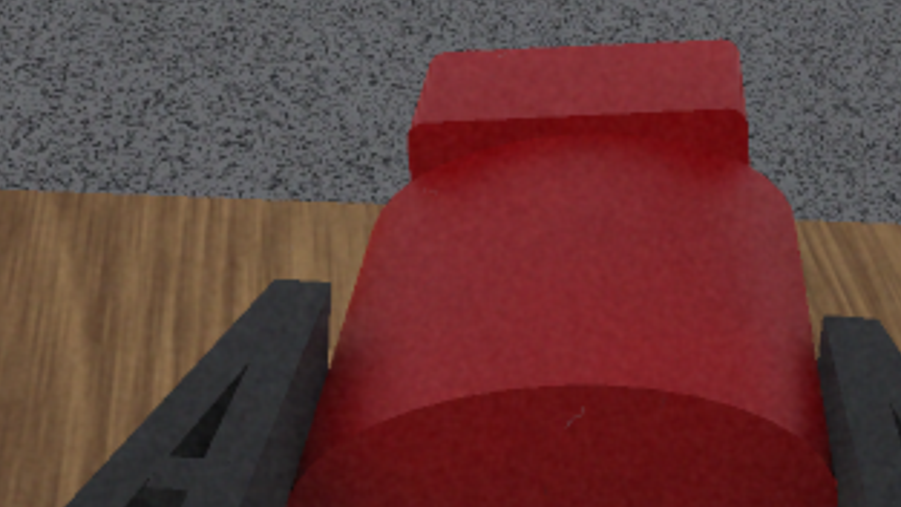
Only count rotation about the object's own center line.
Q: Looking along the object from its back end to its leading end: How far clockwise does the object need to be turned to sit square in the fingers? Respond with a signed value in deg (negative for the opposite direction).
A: 7

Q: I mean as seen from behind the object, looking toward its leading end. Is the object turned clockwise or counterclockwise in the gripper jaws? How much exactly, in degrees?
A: counterclockwise, 7 degrees

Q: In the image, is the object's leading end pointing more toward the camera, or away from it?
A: away

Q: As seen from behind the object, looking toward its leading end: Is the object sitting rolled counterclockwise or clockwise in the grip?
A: counterclockwise
